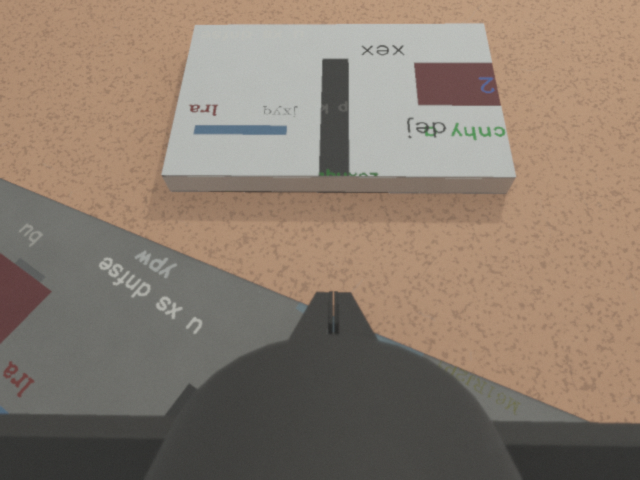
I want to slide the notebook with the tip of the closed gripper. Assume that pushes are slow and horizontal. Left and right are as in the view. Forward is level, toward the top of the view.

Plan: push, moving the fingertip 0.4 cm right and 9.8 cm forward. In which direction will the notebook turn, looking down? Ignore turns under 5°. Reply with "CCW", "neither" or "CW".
neither

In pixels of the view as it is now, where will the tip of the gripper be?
(339, 92)

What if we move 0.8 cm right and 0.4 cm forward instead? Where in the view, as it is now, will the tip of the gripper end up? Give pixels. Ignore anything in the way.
(356, 293)

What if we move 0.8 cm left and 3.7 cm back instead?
(309, 419)

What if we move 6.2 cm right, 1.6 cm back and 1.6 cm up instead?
(546, 335)
